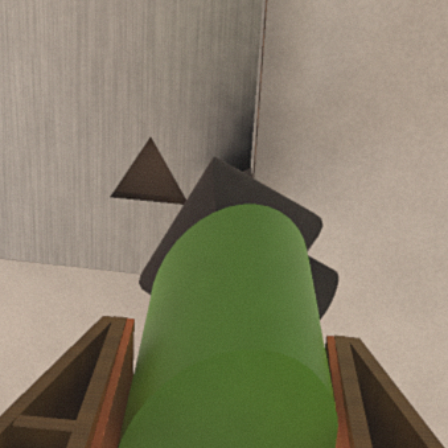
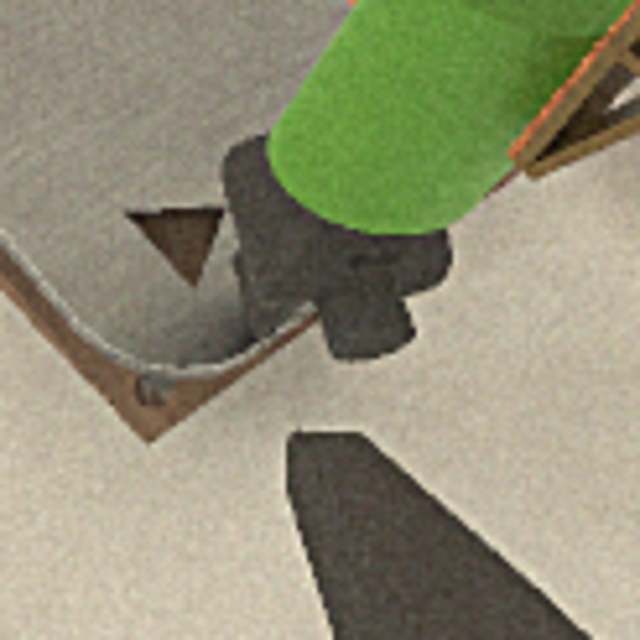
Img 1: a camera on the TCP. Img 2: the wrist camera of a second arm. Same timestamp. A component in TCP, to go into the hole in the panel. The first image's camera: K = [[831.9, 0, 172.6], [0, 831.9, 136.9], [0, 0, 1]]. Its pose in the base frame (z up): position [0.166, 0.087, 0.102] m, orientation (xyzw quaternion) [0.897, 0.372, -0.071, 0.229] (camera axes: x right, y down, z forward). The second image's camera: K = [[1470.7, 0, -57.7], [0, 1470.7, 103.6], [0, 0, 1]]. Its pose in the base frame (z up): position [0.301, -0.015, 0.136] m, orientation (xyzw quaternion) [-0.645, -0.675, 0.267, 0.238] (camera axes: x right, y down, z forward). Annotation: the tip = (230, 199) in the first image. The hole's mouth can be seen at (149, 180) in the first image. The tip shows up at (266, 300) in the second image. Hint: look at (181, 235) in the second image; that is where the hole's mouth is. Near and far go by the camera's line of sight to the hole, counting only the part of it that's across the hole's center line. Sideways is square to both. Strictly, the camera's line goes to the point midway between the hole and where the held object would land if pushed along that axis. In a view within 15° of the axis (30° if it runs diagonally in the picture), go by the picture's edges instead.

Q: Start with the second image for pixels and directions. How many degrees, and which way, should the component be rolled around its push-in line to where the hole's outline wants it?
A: 27° counterclockwise.
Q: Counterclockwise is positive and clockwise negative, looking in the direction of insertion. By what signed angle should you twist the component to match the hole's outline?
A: +27°
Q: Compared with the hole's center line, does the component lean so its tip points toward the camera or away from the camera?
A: Toward
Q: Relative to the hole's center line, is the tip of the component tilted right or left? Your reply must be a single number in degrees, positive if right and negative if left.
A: -6
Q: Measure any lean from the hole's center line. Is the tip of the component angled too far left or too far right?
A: Too far left
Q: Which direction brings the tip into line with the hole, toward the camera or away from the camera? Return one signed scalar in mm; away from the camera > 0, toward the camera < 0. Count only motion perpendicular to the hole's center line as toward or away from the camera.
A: 6.8
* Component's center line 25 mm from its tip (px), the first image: (228, 259)
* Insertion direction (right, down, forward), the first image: [0.15, -0.38, 0.91]
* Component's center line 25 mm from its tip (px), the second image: (343, 204)
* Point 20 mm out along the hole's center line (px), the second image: (212, 157)
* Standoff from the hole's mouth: 4.7 mm
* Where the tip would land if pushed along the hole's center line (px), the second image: (258, 316)
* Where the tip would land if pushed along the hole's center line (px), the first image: (233, 187)
